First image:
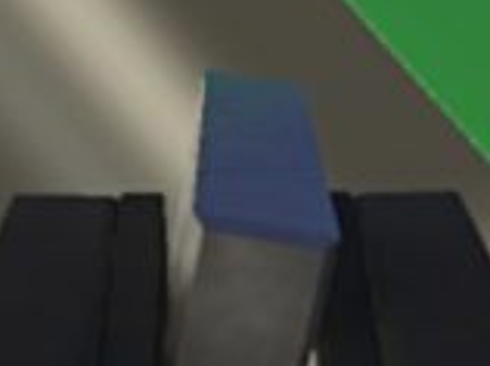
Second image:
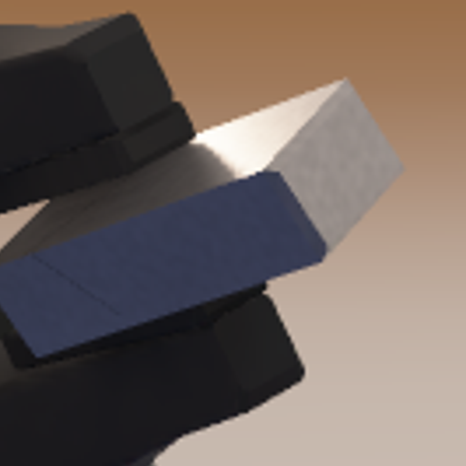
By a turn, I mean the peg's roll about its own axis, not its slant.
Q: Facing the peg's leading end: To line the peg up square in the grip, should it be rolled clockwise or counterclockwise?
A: Clockwise
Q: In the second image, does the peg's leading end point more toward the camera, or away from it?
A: Toward
